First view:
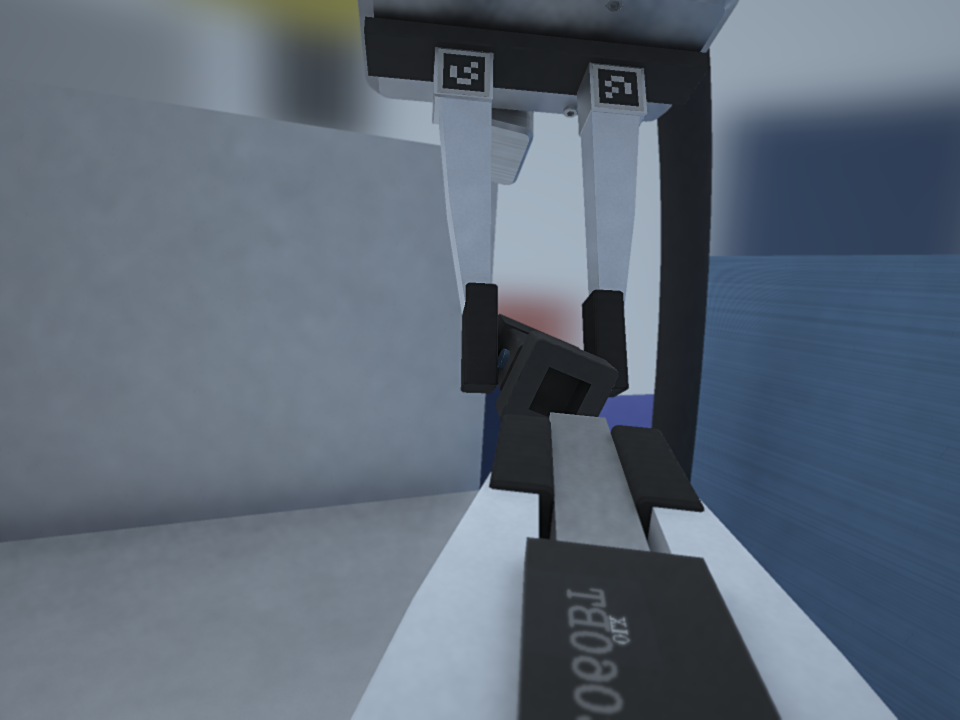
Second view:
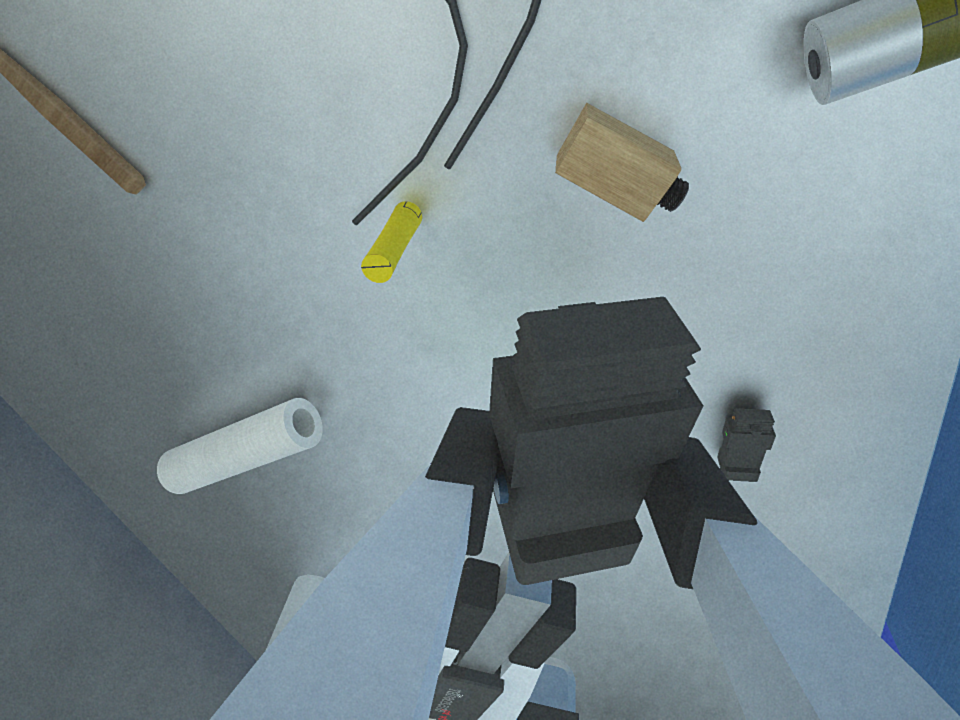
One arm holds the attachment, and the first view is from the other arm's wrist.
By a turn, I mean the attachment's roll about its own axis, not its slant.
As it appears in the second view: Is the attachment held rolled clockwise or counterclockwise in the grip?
Counterclockwise

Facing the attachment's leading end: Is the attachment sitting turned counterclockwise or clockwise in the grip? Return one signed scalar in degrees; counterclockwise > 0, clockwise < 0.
-20.2

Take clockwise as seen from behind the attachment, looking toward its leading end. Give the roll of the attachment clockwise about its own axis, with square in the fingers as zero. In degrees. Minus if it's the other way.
-20.2

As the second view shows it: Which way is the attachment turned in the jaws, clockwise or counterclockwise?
Counterclockwise
